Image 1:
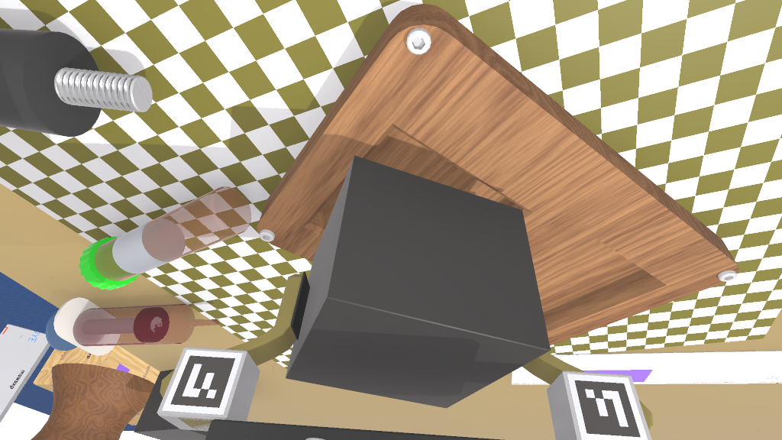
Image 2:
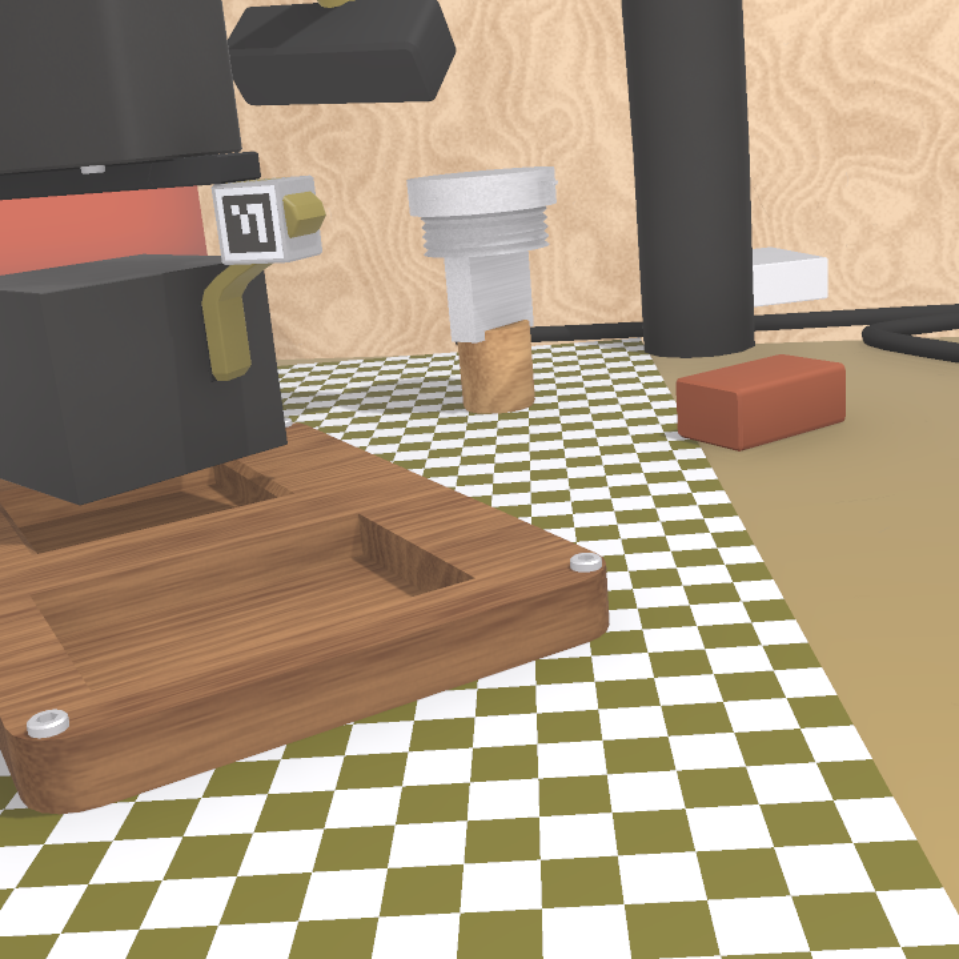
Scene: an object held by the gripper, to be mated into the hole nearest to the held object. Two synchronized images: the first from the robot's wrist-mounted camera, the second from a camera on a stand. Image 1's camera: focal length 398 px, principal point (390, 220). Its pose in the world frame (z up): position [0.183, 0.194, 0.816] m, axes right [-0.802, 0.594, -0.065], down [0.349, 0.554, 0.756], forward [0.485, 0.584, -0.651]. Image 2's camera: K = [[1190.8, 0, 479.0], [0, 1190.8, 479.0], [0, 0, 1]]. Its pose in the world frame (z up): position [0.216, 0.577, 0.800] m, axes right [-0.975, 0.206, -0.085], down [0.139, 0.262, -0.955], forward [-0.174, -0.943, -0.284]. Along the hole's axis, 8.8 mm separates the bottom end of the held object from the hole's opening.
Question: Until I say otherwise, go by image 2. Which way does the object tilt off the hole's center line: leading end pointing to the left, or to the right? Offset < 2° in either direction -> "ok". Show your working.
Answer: Leading end at (130, 457)
30 mm back along its center line: (109, 337)
If it were straight, that would be at (109, 337)
The difference has a component of 0.0 px to the right
At about 4.35 px/mm, that's 0.0 / 4.35 = 0.0 mm
Its back end leans asin(0.0 / 30) = 0° that way
=> ok
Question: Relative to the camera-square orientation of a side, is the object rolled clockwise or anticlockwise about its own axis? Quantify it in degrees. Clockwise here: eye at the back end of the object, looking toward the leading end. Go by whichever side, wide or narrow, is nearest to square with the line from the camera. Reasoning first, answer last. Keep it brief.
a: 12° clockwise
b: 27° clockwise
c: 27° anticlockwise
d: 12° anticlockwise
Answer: Across its leading end, its midline runs from (23, 487) to (225, 431)
Square to the camera, that would run from (12, 476) to (242, 440)
So it's rolled about 27° anticlockwise
=> c
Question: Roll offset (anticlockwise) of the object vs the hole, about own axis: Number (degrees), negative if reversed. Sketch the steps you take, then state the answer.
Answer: Across its leading end, its midline runs from (23, 487) to (225, 431)
Matched to the hole, that would run from (14, 481) to (237, 435)
So it's rolled about 15° anticlockwise
=> 15
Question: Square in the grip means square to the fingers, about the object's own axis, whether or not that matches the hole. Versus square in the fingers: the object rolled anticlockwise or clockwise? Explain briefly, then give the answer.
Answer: Across its leading end, its midline runs from (23, 487) to (225, 431)
Square in the fingers, that would run from (49, 491) to (199, 428)
So it's rolled about 21° clockwise
=> Clockwise
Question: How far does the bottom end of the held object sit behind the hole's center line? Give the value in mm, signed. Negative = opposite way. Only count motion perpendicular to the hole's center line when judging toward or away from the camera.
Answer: 2.1
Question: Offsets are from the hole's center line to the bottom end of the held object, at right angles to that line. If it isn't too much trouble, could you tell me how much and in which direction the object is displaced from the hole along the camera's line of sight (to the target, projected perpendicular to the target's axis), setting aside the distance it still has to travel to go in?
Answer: 2.1 mm away from the camera
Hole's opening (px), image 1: (411, 220)
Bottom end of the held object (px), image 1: (407, 235)
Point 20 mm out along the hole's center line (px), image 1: (409, 265)
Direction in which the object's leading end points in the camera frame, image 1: [0.07, -0.76, 0.65]
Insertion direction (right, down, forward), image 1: [0.07, -0.76, 0.65]
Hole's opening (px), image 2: (135, 493)
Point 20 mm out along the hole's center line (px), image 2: (122, 415)
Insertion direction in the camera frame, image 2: [0.08, 0.96, 0.28]
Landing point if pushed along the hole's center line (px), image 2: (136, 491)
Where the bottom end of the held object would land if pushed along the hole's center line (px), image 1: (408, 216)
